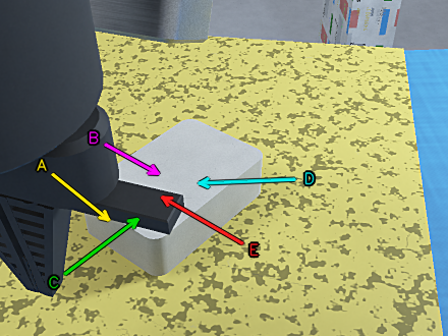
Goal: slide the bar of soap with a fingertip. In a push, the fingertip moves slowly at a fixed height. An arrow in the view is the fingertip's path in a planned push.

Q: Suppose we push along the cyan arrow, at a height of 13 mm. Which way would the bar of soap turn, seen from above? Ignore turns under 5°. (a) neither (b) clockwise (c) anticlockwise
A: c
